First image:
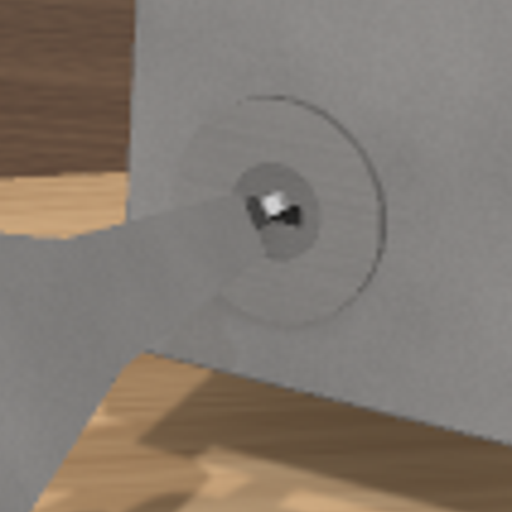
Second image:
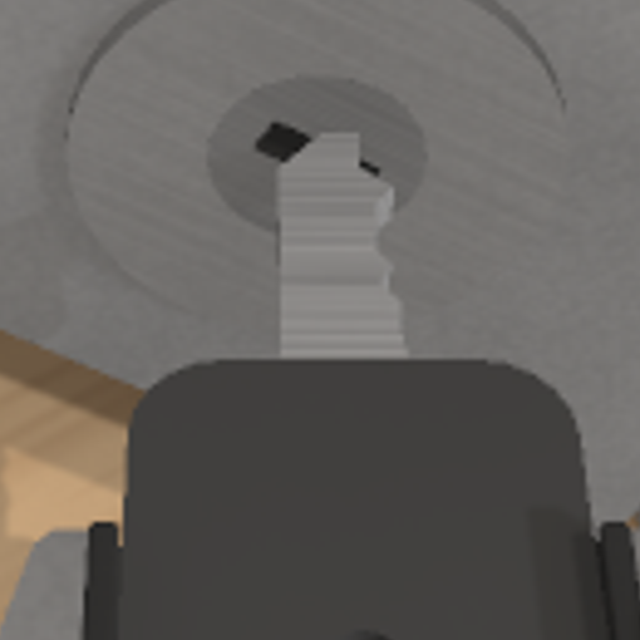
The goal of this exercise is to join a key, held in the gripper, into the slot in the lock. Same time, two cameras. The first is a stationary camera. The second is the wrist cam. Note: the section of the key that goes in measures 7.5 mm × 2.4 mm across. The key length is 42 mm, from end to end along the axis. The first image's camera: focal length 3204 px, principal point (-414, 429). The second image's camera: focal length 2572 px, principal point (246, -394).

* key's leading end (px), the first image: (279, 201)
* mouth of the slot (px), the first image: (275, 211)
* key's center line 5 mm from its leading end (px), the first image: (259, 210)
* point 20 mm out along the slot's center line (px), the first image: (194, 249)
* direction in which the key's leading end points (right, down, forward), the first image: [0.66, -0.29, 0.69]
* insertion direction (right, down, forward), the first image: [0.66, -0.29, 0.69]
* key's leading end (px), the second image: (339, 147)
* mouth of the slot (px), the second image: (317, 158)
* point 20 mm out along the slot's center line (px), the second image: (325, 417)
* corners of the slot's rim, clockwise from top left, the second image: (274, 119), (382, 169), (358, 197), (251, 147)
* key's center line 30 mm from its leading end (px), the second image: (357, 560)
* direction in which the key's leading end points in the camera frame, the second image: [0.00, -0.52, 0.85]
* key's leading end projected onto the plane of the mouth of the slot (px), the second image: (339, 146)
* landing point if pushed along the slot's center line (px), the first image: (280, 201)
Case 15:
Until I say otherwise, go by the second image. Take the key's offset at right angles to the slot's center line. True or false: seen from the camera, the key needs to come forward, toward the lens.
False
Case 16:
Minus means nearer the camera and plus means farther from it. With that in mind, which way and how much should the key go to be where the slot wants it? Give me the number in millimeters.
+1.0 mm
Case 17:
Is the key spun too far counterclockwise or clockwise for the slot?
Counterclockwise
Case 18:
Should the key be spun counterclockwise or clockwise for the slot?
Clockwise
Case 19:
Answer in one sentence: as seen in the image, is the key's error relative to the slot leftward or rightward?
Its error is rightward.
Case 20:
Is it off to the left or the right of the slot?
right
